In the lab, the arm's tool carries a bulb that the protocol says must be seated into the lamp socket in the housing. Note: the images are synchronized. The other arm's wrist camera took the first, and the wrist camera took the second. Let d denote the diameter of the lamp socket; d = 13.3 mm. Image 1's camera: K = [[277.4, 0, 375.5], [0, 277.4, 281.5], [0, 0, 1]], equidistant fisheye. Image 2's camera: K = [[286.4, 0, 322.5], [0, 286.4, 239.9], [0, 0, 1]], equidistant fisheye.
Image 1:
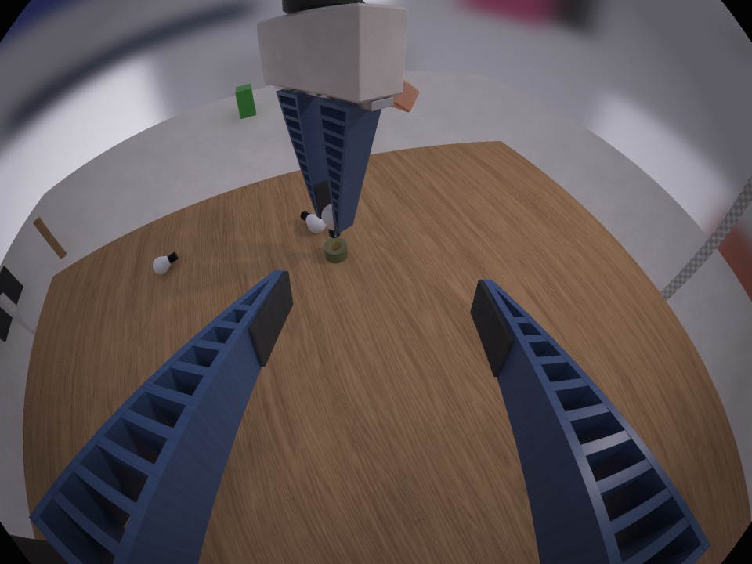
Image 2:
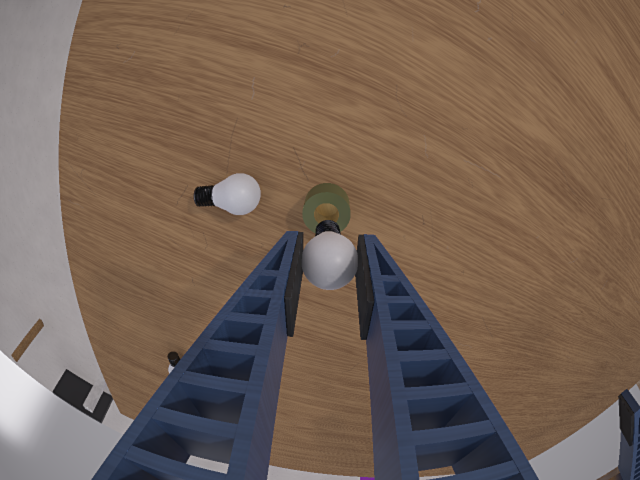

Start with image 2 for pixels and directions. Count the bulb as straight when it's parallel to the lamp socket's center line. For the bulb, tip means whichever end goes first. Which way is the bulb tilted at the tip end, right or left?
Left

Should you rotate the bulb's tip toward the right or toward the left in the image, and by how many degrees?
Toward the right, 3.2°

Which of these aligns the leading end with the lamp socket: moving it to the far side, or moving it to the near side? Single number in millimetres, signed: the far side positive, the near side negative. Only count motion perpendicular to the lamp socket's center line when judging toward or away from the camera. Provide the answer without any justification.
0.1

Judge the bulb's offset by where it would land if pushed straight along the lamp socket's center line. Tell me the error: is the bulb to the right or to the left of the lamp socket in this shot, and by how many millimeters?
To the right, 1.0 millimeters

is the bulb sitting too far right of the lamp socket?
yes

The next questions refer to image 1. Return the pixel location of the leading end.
(334, 234)

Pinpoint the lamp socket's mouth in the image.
(335, 245)

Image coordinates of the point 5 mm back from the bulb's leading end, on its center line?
(334, 230)

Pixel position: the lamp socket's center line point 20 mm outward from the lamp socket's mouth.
(333, 232)

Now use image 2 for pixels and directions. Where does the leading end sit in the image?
(327, 230)

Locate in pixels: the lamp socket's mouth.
(326, 214)

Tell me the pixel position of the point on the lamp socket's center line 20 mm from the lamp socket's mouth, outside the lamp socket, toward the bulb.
(325, 233)

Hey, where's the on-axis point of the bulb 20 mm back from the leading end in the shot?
(329, 253)

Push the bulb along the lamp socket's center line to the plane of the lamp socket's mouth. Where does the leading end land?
(328, 214)

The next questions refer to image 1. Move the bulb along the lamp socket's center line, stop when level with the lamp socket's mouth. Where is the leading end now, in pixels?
(336, 246)
